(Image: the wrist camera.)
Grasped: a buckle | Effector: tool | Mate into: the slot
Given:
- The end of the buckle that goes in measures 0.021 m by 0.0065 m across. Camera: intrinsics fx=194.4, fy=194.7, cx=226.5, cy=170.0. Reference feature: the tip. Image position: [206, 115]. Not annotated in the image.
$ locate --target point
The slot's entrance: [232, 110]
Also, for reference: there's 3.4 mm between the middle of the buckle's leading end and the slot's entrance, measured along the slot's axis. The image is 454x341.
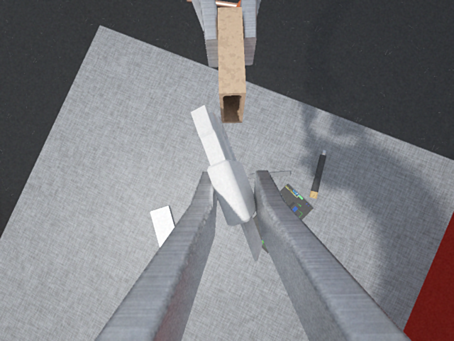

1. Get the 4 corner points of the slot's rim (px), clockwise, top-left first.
[222, 95], [242, 95], [239, 121], [224, 122]
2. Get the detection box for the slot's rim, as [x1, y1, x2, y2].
[222, 95, 242, 122]
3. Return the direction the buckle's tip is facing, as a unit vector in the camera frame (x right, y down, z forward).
[-0.36, -0.93, 0.09]
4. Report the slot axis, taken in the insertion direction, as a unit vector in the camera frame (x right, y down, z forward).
[-0.02, -0.97, 0.23]
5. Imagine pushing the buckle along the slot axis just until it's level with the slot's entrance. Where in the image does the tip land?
[206, 107]
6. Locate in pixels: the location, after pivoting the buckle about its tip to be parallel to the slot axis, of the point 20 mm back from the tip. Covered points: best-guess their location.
[206, 159]
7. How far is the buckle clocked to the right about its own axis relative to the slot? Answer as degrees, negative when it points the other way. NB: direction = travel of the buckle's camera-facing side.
-18
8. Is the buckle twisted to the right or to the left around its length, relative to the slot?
left
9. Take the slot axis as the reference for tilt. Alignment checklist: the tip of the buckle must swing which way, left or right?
right
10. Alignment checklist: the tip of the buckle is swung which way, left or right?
left
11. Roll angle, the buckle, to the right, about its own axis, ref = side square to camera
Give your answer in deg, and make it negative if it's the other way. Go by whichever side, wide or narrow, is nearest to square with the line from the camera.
-15
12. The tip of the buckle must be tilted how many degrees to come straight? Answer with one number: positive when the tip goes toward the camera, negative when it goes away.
-7°
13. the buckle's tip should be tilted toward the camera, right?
no
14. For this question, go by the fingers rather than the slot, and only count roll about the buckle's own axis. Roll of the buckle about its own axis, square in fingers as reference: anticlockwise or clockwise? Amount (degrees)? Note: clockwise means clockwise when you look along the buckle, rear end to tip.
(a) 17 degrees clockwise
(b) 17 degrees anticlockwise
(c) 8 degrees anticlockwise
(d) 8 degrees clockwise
b
